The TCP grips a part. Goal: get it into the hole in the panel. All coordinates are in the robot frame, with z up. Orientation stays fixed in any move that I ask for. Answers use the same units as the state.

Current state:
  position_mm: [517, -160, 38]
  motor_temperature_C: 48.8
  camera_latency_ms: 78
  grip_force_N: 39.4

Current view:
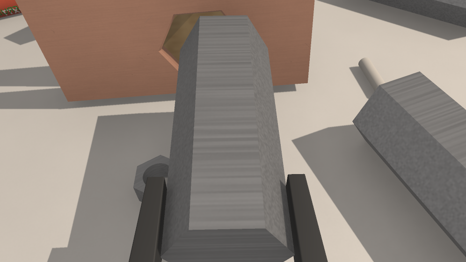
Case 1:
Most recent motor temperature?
48.8 C
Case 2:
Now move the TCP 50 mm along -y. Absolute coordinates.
[517, -210, 38]
